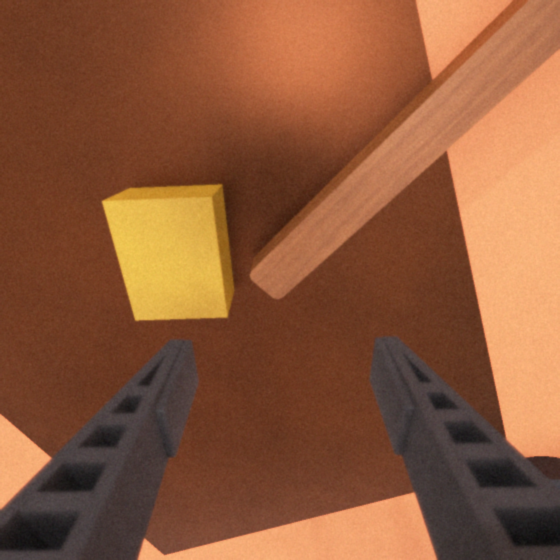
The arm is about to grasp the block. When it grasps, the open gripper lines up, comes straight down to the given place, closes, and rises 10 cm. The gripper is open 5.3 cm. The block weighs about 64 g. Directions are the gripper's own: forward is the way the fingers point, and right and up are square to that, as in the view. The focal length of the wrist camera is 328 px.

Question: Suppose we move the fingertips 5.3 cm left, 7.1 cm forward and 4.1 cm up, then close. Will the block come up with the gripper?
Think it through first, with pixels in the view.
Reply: Open fingertips: (102, 183) and (222, 181)
Their height above the table: 1.3 cm
Way in: clear.
The fingers overlap it by 1.5 cm from their tips.
Width at the pads: 4.4 cm
Once gripped, the pads press on it head-on.
Weight: about 64 g
Center of mass: (178, 252), 2.8 cm horizontally from the middle of where it's gripped
The pads can hold that.
Answer: Yes

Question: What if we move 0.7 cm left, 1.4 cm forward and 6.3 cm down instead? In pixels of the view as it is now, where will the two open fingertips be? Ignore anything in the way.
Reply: (205, 455) and (330, 454)
